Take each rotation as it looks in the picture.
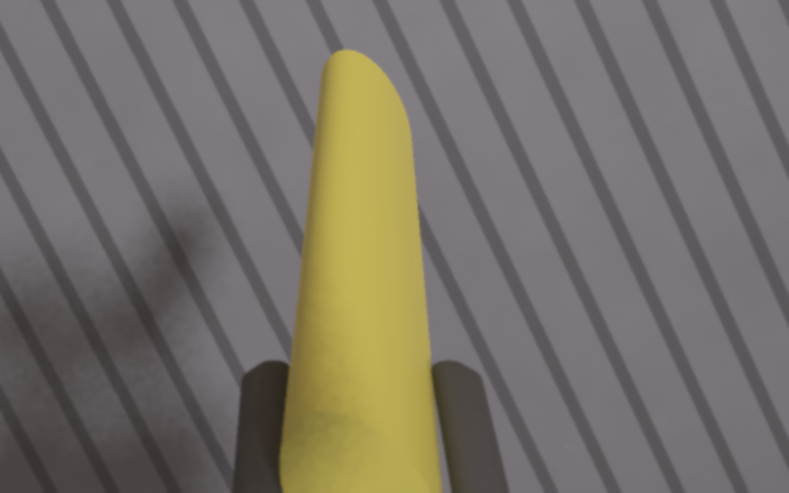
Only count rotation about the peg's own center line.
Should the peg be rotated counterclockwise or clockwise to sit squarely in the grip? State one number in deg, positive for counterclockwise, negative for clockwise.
-21

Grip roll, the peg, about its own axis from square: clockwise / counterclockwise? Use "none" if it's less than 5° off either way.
counterclockwise
